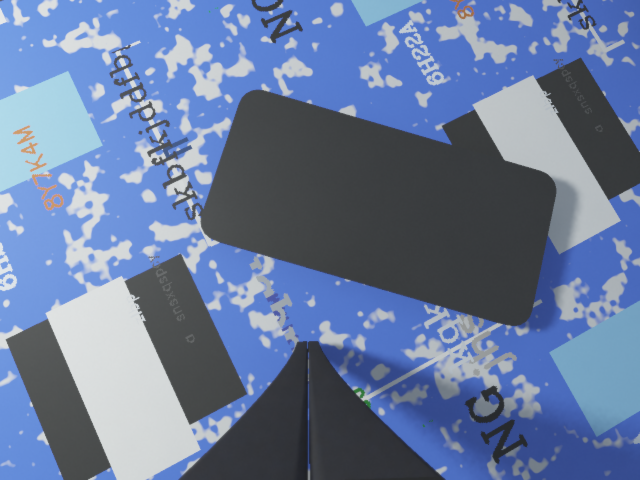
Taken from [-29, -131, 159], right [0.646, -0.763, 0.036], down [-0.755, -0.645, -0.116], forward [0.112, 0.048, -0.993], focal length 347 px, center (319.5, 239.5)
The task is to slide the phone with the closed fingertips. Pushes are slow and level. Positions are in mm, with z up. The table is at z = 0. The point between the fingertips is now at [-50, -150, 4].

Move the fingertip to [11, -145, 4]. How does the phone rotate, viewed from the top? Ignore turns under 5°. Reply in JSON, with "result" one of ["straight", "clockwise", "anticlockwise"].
{"result": "anticlockwise"}

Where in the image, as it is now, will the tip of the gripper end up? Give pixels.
[387, 232]

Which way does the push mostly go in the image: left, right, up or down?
up

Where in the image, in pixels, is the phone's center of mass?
[380, 206]

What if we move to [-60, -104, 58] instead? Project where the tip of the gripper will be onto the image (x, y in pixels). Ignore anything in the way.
[162, 301]

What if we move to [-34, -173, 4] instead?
[372, 350]

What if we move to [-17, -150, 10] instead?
[357, 287]

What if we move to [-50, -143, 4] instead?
[296, 334]
